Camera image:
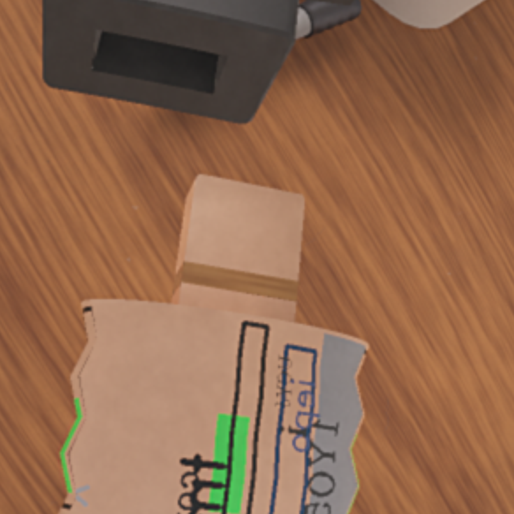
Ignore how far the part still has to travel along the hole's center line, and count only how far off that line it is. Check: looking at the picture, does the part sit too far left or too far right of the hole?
Too far right

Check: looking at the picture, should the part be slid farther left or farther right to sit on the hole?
Farther left

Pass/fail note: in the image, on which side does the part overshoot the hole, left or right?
Right

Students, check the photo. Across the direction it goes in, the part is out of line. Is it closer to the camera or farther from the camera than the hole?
Farther
